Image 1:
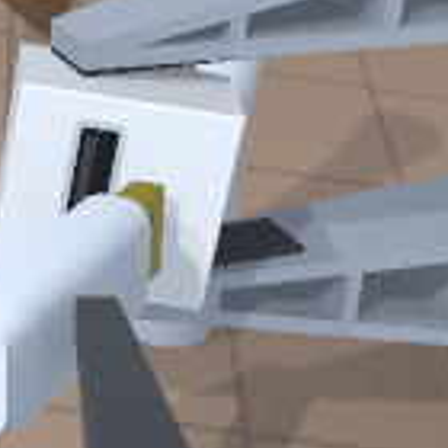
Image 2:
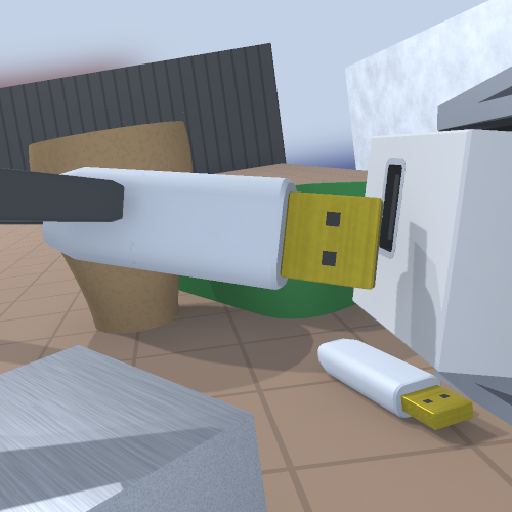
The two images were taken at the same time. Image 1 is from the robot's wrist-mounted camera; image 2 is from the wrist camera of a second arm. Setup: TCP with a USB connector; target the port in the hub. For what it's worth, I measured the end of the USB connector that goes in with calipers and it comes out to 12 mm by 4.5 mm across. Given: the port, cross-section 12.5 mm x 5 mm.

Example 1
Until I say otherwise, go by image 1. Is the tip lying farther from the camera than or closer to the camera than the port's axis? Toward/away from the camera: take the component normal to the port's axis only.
Farther
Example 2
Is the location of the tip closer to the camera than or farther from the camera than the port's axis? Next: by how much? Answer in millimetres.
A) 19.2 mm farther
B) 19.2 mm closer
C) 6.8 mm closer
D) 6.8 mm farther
D
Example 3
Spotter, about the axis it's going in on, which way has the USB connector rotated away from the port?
Counterclockwise
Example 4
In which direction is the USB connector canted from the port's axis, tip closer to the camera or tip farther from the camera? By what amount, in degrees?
Farther, 8°
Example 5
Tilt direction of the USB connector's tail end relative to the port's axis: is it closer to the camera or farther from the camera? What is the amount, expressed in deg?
Closer, 8°
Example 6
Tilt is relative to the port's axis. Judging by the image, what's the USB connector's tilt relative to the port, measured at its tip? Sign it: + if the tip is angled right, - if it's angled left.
24°
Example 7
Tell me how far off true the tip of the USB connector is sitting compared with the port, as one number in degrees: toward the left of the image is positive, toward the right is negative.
-24°
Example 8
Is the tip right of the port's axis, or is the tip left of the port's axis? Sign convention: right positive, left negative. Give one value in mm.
+5.8
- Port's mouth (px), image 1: (92, 174)
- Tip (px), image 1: (147, 225)
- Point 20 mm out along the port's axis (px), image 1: (100, 232)
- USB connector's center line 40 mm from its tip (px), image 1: (20, 337)
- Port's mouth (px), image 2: (390, 207)
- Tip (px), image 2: (378, 244)
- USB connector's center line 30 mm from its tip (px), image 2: (172, 222)
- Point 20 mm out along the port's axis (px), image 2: (252, 197)
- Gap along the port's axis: 4.2 mm
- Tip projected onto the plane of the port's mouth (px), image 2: (410, 246)
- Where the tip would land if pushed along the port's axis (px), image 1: (144, 213)
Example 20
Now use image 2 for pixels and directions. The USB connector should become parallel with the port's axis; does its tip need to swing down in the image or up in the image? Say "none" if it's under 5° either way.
none
